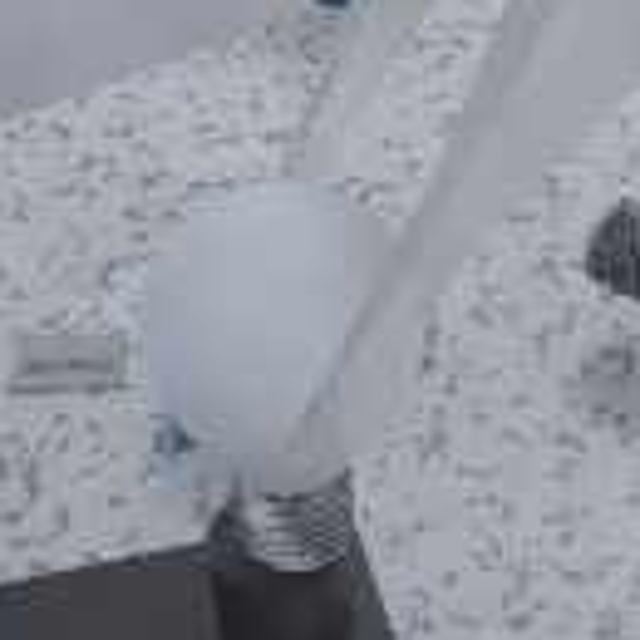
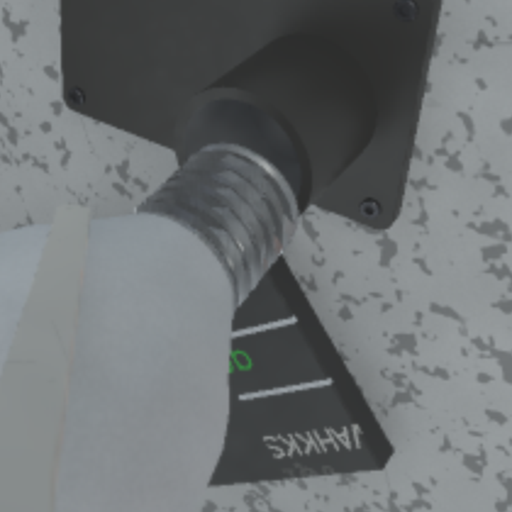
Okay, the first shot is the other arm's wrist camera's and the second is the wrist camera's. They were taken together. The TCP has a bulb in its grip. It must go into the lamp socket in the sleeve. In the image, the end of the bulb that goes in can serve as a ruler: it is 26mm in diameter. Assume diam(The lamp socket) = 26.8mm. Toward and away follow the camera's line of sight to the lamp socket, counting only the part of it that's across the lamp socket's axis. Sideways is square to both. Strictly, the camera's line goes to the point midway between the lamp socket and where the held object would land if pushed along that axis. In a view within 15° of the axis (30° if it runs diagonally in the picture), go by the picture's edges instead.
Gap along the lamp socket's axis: 5 mm
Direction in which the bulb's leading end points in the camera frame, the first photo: [0.01, 0.66, 0.76]
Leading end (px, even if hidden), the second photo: (242, 197)
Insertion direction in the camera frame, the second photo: [0.52, -0.42, 0.74]
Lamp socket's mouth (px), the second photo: (240, 161)
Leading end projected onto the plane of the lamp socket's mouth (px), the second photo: (256, 184)
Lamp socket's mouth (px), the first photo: (275, 535)
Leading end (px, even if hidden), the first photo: (295, 527)
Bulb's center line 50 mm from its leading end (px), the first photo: (284, 358)
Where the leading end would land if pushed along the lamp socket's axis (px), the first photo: (297, 544)
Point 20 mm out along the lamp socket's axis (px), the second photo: (185, 209)
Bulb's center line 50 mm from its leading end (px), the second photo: (86, 364)
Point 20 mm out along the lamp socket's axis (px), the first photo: (267, 469)
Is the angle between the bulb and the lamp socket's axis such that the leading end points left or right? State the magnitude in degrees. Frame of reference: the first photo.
Left, 1°
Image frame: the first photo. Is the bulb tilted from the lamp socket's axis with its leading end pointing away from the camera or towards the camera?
Away
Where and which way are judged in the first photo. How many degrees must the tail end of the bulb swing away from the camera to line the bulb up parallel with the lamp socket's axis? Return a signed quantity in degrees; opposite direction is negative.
5
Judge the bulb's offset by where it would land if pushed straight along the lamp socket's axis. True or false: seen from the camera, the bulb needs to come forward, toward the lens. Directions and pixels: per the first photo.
False
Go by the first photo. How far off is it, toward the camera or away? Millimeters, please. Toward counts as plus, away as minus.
+3 mm
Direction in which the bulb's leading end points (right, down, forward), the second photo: [0.51, -0.49, 0.70]
